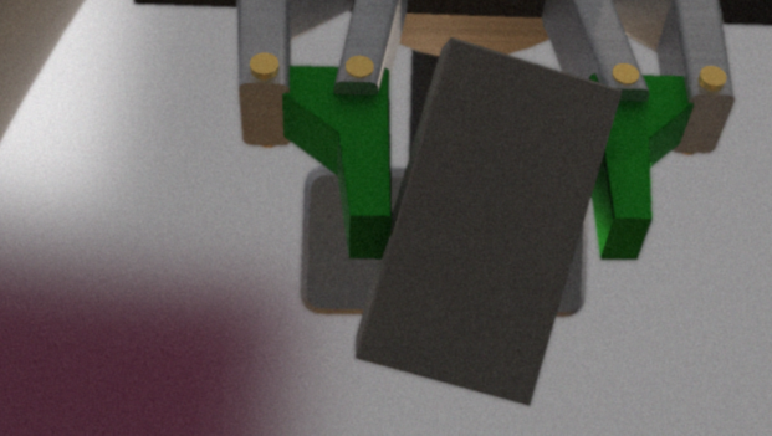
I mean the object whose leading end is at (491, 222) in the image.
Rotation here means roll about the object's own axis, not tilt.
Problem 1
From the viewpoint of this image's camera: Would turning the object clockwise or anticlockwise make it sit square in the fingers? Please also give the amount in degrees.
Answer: anticlockwise, 16 degrees
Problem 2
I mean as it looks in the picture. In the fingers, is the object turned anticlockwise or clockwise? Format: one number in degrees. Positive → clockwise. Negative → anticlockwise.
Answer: 16
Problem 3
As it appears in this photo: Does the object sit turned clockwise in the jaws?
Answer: yes
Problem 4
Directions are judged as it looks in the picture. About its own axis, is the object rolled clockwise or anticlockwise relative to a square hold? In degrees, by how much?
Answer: clockwise, 16 degrees
